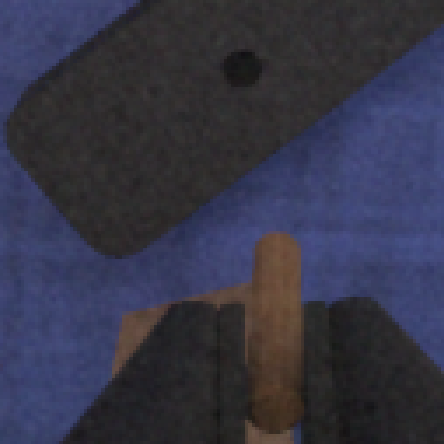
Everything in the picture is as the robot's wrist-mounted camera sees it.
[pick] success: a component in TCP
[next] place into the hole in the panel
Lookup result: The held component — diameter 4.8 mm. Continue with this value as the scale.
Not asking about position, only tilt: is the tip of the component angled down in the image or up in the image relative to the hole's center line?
Up

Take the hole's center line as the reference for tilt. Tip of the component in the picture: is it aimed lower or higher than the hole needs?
higher

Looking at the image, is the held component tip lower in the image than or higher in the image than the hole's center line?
Lower

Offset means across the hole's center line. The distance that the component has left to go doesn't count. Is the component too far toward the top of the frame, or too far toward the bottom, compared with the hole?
Too far toward the bottom

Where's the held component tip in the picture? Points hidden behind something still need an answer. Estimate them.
(276, 250)

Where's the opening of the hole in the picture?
(241, 69)

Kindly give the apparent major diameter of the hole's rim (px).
40 px

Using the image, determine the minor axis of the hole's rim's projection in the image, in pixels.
38 px

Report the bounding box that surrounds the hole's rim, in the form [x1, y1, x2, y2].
[221, 50, 261, 88]

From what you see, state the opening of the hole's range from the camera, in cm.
21.3 cm

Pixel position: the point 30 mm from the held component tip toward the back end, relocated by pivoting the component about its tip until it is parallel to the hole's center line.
(287, 379)

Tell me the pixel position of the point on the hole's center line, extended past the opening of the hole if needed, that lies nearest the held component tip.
(245, 235)

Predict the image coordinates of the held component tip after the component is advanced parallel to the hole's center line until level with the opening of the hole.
(262, 79)

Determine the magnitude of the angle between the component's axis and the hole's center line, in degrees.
3.5°
